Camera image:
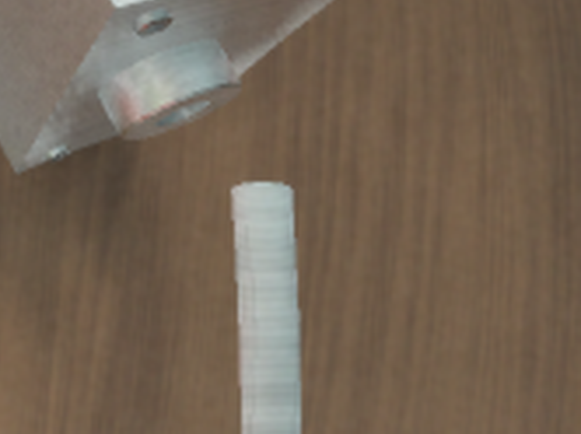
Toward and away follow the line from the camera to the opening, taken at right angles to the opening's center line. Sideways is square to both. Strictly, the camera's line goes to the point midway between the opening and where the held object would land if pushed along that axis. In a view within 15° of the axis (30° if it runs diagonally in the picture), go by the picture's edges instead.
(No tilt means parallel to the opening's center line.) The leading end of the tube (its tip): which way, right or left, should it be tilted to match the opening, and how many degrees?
Left, 20.5°

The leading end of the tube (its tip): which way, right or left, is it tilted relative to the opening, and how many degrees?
Right, 20.5°

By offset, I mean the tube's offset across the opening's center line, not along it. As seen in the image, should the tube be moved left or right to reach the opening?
Left

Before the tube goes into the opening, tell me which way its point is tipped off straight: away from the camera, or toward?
Away

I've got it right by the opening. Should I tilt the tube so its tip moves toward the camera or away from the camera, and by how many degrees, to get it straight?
Tip toward the camera, 10.7°
